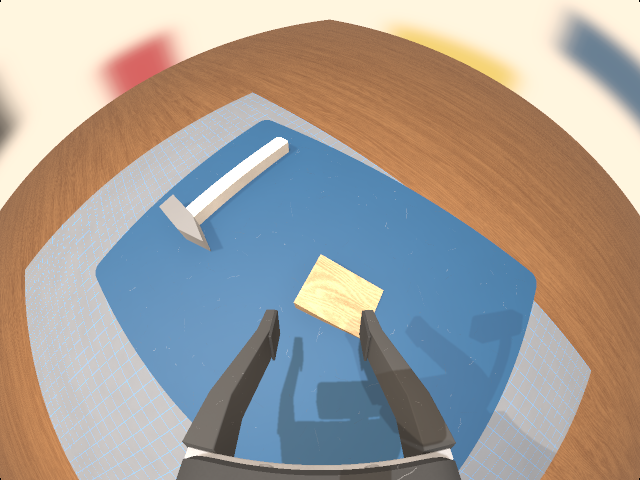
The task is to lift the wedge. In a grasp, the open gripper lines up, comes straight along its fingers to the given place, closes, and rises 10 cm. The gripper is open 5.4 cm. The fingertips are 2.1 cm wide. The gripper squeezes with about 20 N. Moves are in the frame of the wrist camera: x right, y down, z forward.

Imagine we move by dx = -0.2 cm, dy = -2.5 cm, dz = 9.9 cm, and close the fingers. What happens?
A finger hits the wedge on the way in.
